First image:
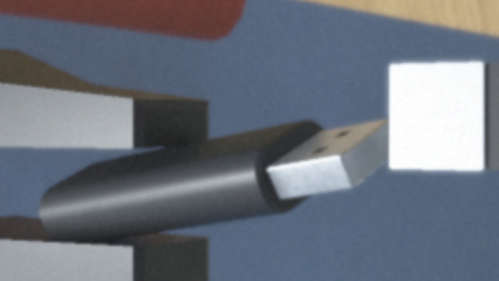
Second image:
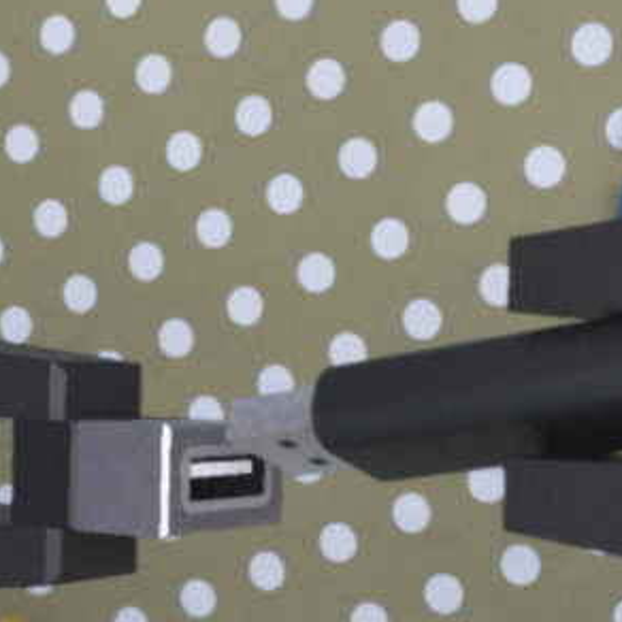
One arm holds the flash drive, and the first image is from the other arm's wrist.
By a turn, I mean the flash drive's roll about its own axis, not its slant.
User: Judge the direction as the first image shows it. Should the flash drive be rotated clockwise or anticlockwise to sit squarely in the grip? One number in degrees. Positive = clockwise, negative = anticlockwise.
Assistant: 22

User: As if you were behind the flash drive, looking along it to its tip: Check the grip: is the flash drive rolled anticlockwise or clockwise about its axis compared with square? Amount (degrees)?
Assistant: 22° clockwise

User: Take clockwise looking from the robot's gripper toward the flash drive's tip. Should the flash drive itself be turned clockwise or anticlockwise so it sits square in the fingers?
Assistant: anticlockwise

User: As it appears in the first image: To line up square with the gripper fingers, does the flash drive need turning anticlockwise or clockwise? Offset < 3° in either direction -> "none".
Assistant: clockwise
